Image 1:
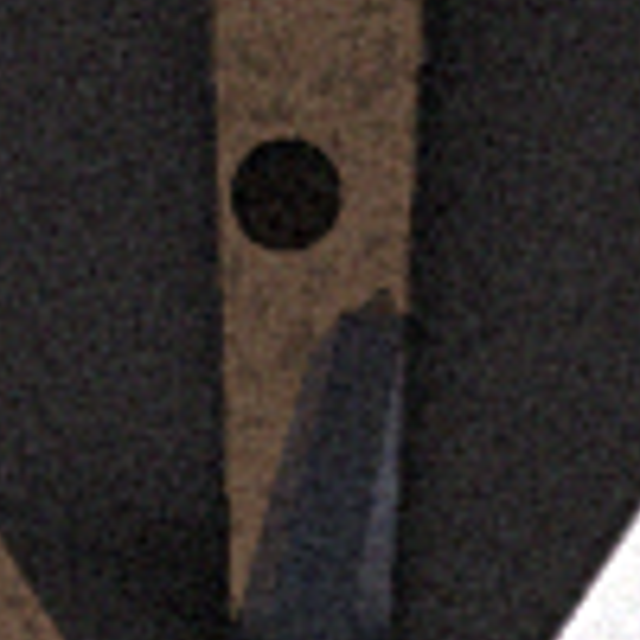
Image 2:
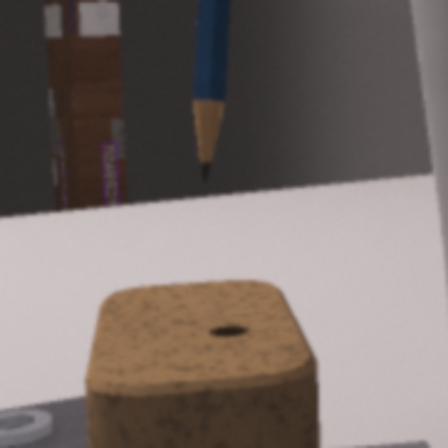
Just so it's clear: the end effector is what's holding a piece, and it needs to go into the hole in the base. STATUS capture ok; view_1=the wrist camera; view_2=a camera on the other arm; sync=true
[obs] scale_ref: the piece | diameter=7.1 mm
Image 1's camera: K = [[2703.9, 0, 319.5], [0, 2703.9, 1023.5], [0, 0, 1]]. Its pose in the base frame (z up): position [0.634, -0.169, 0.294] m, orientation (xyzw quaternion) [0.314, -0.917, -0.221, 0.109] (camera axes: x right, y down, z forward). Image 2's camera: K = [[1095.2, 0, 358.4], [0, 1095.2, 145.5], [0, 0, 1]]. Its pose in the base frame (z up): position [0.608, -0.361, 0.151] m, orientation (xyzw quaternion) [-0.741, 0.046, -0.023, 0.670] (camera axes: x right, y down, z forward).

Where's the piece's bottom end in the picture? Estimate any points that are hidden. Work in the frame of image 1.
(383, 293)
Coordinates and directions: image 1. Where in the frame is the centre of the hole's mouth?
(286, 196)
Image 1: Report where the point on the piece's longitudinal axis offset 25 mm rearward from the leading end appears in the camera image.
(359, 412)
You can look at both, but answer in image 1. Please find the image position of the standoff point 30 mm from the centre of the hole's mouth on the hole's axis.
(310, 293)
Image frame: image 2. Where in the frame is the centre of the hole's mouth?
(229, 331)
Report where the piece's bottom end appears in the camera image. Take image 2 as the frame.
(204, 182)
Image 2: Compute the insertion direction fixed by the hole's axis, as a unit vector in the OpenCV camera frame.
[0.03, 0.99, 0.10]
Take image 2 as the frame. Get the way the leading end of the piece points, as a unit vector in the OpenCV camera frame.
[-0.05, 1.00, -0.01]
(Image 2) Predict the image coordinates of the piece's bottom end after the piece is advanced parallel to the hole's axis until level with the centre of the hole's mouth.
(211, 336)
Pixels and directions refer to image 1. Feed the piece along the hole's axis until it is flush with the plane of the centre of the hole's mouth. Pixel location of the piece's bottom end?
(349, 194)
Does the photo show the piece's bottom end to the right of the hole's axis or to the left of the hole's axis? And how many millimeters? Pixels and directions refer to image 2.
left, 3.6 mm
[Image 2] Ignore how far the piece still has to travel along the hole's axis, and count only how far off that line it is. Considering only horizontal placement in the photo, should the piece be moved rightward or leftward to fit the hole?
It should be moved rightward.
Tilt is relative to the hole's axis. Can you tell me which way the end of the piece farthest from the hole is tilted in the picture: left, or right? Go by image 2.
Right
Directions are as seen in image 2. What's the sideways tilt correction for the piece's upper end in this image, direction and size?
Left, 5°
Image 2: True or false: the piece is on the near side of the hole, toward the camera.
True
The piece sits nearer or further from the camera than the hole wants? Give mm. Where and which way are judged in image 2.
Nearer, 2.8 mm.
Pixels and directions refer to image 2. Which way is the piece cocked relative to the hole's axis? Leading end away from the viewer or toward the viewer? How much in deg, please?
toward, 6°
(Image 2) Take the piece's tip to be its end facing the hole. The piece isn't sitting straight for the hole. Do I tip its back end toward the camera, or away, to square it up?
Toward
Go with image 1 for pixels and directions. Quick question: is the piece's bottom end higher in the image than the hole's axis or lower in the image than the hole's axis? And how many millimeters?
higher, 0.1 mm
